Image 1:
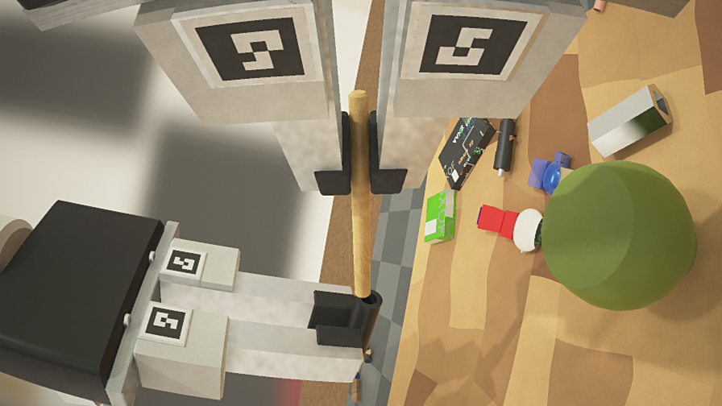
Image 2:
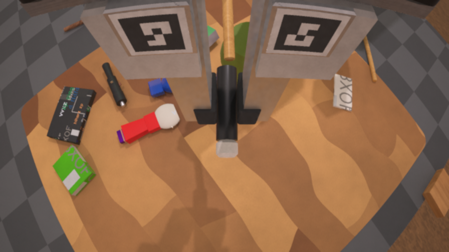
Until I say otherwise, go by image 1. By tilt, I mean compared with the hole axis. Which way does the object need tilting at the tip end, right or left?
Left

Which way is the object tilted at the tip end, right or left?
Right

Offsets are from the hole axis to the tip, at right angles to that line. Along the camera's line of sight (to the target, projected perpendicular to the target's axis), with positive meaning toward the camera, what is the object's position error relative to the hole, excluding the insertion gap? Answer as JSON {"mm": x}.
{"mm": 2}

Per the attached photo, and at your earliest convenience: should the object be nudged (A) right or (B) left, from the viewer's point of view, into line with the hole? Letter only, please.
A

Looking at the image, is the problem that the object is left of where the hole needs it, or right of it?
It's left of it.

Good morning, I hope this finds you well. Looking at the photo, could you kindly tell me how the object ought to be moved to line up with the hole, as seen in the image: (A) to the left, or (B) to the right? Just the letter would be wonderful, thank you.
B
